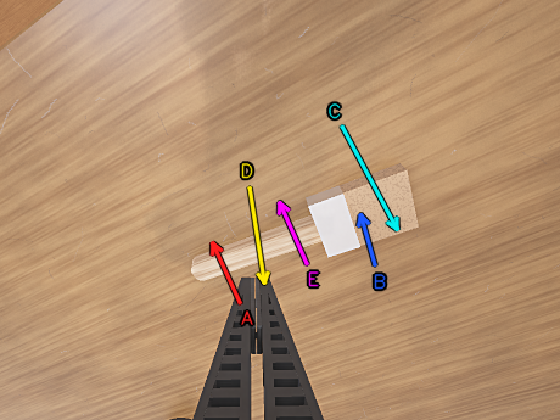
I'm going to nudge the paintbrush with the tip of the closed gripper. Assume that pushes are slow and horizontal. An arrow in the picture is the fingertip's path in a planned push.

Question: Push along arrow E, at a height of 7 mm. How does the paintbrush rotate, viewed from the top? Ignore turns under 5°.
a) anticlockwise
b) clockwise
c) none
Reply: b
